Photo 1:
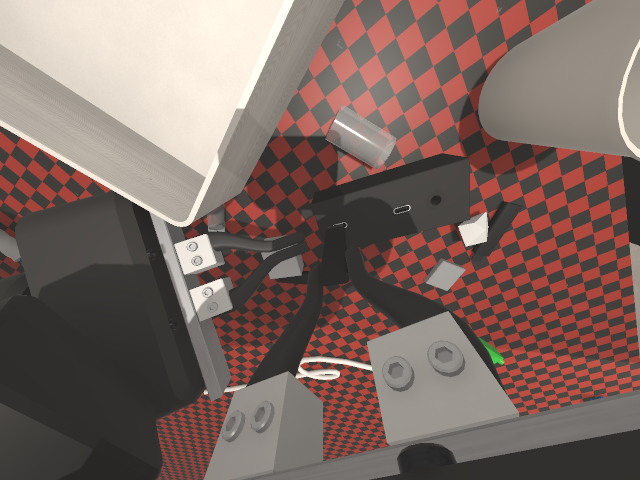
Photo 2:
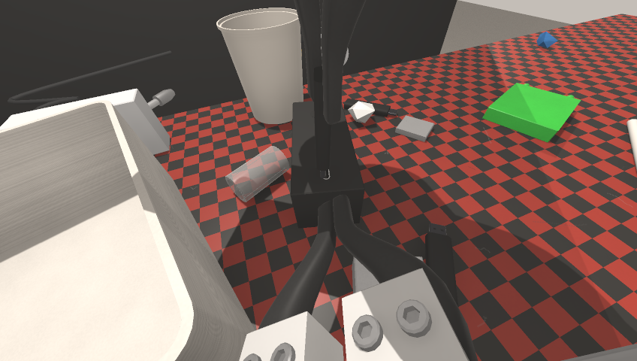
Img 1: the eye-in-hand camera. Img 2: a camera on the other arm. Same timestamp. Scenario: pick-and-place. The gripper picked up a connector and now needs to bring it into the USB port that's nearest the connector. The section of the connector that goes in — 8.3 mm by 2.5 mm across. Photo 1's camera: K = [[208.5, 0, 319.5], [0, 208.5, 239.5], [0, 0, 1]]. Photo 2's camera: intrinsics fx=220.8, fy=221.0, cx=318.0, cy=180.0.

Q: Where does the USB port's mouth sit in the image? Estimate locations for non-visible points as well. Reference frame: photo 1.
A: (339, 226)
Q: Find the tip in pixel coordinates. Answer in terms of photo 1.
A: (335, 226)
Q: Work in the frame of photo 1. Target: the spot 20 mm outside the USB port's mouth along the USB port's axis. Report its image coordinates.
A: (340, 241)
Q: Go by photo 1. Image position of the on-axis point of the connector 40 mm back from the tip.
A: (334, 267)
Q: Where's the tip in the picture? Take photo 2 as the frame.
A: (322, 172)
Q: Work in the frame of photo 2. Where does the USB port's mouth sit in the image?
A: (325, 172)
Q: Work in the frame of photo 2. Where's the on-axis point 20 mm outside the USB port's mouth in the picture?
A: (324, 140)
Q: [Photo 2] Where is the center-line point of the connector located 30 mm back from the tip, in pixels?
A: (323, 119)
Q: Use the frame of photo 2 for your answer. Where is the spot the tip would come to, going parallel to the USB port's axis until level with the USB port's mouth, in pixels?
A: (323, 175)
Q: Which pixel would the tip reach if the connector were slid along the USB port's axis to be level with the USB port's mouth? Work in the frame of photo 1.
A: (335, 225)
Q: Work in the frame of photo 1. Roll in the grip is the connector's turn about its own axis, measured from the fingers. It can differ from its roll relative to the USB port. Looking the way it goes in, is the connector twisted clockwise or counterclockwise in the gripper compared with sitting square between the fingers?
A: It's twisted clockwise in the gripper.
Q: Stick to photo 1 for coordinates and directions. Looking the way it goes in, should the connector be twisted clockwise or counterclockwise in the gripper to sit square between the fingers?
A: It should be twisted counterclockwise in the gripper.
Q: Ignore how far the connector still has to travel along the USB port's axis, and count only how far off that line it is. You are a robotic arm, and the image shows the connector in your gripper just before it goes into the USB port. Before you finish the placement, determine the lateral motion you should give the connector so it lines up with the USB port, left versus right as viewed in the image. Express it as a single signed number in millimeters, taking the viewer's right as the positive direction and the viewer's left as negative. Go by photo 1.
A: +2.5 mm
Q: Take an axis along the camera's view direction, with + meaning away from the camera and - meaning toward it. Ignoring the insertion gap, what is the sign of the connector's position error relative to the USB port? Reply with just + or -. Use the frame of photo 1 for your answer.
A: -
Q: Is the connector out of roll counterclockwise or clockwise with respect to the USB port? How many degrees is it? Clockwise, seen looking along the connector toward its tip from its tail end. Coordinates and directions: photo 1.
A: Clockwise, 4.3°
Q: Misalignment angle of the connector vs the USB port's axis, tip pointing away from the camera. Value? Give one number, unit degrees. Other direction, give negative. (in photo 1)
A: -2.7
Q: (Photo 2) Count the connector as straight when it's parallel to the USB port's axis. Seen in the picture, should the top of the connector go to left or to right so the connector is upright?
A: left
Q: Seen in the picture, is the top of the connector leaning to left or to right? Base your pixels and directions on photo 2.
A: right
